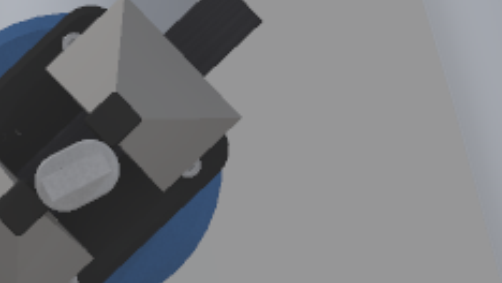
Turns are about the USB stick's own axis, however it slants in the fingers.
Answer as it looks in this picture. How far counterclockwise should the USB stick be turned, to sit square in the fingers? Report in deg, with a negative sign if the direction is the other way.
16
